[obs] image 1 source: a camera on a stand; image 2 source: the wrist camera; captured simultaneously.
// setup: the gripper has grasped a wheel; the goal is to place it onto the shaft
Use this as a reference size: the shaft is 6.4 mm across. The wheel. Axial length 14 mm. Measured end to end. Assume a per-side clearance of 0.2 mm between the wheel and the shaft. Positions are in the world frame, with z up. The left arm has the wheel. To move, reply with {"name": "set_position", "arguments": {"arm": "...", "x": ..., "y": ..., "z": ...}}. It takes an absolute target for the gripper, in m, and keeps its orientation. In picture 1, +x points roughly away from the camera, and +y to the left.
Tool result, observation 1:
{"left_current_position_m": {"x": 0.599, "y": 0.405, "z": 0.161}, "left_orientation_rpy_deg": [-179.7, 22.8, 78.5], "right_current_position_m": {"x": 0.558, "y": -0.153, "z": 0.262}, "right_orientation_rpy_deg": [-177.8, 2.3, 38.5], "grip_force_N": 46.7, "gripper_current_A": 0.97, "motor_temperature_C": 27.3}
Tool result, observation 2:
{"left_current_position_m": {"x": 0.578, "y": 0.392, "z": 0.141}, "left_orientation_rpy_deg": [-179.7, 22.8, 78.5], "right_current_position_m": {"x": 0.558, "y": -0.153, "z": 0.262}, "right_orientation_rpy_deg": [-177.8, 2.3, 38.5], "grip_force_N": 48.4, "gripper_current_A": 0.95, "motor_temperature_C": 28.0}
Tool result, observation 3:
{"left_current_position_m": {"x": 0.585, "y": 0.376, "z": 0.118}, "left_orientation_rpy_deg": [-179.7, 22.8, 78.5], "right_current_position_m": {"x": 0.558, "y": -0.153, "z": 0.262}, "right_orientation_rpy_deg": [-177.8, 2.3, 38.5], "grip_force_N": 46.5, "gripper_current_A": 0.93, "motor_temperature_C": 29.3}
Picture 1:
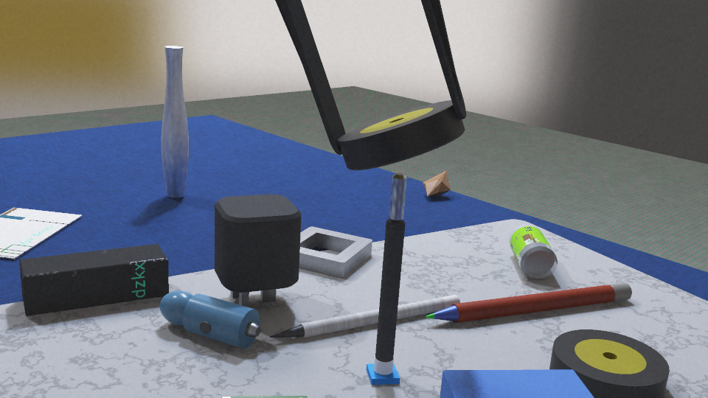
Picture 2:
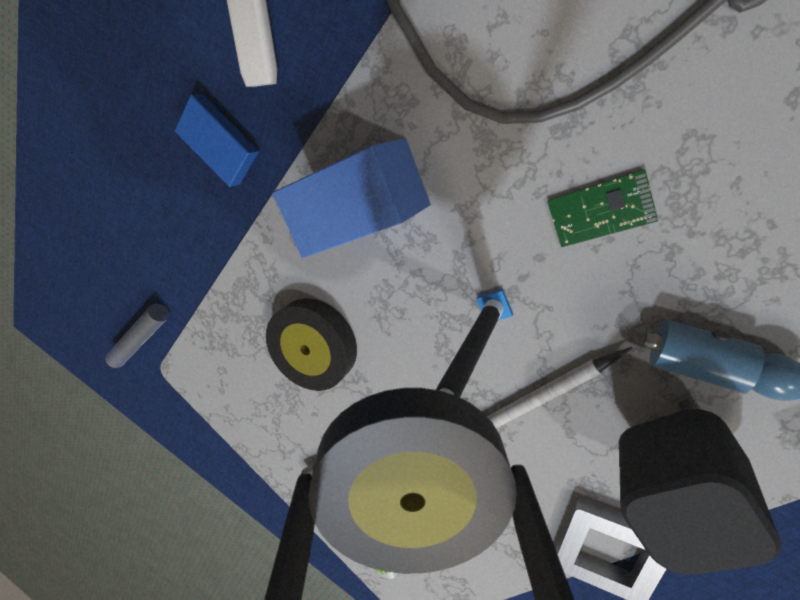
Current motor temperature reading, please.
29.3 C

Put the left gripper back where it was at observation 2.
{"name": "set_position", "arguments": {"arm": "left", "x": 0.578, "y": 0.392, "z": 0.141}}
